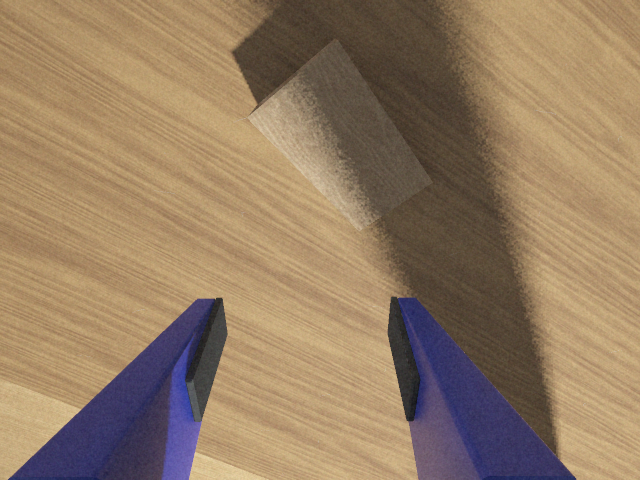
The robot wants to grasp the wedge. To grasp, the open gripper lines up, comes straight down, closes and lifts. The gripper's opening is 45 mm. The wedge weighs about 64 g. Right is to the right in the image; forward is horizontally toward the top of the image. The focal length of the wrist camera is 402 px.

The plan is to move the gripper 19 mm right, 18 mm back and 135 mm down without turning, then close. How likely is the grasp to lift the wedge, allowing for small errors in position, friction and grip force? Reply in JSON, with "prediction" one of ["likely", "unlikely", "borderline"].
{"prediction": "unlikely"}
